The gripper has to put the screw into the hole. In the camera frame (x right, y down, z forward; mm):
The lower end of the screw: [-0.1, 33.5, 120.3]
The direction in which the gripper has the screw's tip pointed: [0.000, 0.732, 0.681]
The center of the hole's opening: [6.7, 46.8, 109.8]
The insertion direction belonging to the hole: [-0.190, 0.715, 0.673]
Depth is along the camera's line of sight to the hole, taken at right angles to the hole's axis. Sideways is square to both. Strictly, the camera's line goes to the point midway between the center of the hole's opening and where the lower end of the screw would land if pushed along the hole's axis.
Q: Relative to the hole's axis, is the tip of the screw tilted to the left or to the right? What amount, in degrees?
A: 10 degrees right
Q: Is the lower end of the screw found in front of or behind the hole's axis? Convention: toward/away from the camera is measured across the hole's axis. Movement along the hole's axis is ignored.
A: Behind
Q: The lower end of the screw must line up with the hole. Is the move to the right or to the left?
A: Right
